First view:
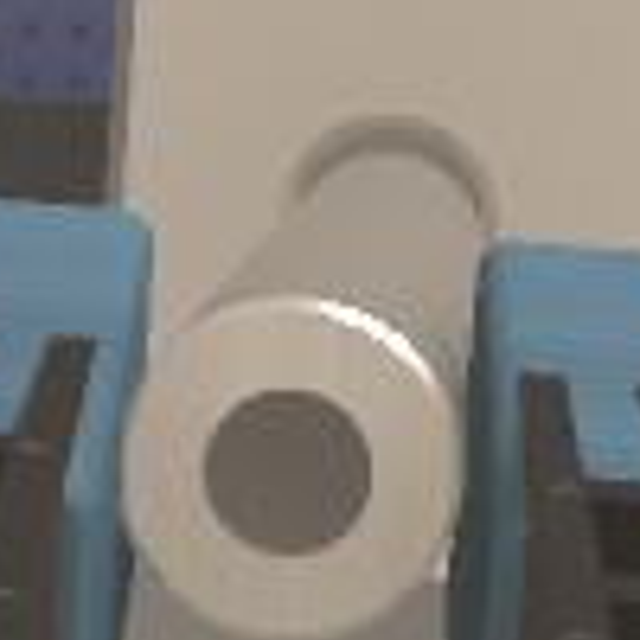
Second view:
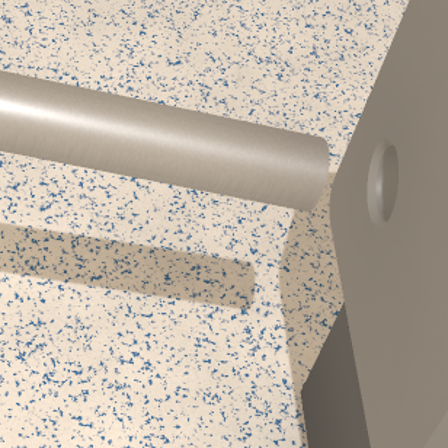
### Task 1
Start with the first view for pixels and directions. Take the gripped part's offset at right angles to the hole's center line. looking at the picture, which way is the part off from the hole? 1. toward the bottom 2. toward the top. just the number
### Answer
2
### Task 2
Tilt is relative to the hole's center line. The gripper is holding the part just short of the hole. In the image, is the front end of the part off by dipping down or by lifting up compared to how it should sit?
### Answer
down
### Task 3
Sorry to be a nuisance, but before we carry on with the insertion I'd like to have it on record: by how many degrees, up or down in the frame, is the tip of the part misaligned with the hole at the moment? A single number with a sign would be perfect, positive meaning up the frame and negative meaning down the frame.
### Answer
-8°
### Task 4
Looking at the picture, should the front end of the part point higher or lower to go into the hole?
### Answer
higher
